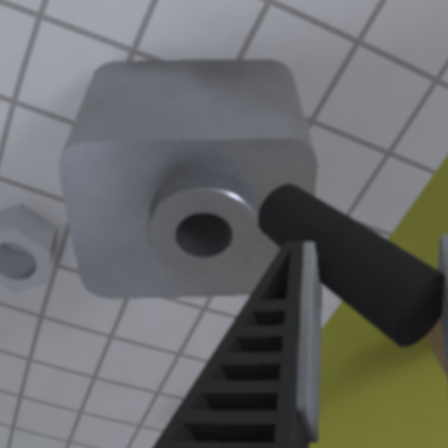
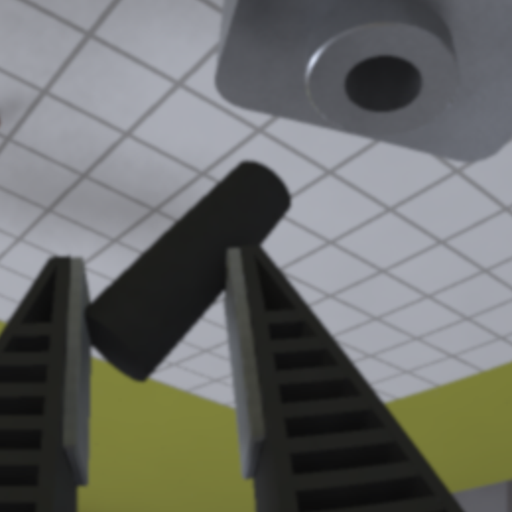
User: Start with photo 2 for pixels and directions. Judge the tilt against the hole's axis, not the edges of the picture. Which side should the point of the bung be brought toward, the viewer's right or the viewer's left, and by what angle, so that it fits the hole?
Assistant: The viewer's left, 31°

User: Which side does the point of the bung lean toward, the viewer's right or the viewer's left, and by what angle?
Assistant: The viewer's right, 31°

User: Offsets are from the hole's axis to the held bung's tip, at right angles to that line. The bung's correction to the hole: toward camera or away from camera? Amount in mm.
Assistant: Toward camera, 11 mm.

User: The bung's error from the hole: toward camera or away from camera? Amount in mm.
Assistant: Away from camera, 11 mm.

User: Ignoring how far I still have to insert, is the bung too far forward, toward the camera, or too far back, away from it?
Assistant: It's too far back.

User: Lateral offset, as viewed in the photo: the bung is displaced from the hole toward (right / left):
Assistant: Left
